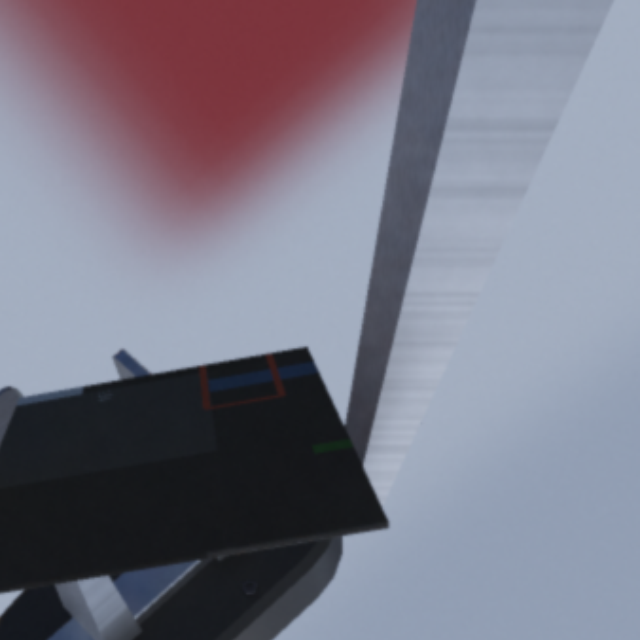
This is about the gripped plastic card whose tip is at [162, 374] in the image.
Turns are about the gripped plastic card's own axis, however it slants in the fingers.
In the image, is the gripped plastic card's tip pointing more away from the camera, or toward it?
away
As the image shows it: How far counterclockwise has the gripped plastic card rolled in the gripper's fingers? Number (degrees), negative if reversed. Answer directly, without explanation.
+10
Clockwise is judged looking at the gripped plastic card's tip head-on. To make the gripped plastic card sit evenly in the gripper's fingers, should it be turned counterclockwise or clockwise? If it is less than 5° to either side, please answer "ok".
counterclockwise
